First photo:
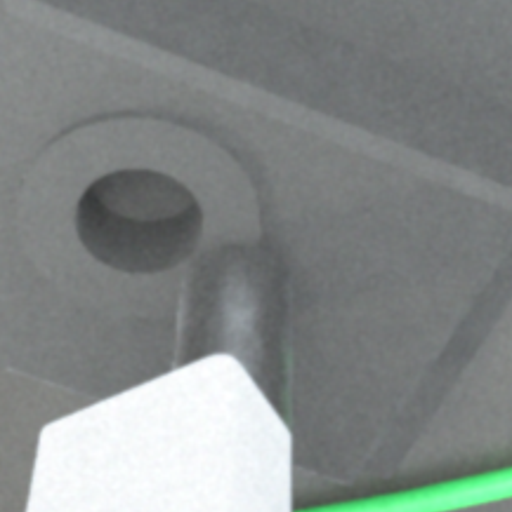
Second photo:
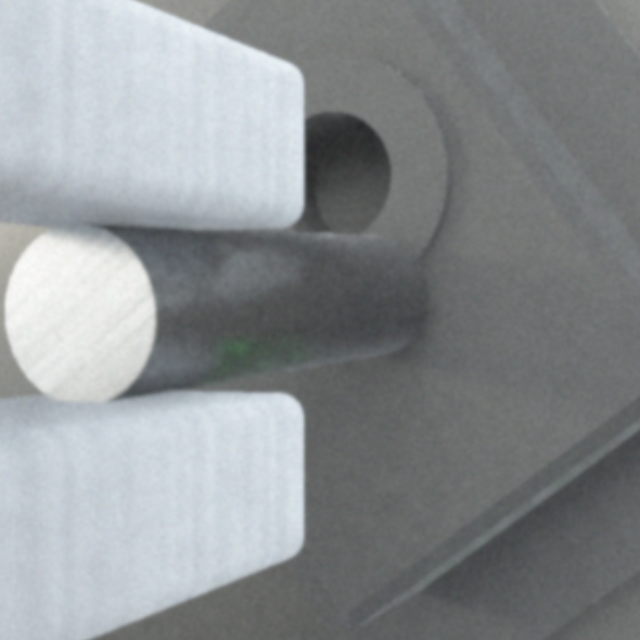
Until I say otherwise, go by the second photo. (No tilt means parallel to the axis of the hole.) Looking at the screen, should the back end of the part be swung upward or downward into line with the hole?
upward

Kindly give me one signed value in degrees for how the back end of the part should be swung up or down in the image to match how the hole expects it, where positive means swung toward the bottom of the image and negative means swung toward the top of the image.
-3°

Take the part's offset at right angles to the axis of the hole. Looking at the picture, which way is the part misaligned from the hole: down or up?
Down

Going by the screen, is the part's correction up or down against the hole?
The correction is up on the screen.

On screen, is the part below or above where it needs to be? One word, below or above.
below

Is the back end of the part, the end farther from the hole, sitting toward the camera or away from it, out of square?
Away from it

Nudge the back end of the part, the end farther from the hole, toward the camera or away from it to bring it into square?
Toward the camera

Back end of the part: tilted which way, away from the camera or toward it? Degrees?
Away from the camera, 2°

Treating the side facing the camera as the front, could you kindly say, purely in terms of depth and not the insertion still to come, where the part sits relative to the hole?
In front of it

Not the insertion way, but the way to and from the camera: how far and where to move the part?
6.5 mm farther from the camera
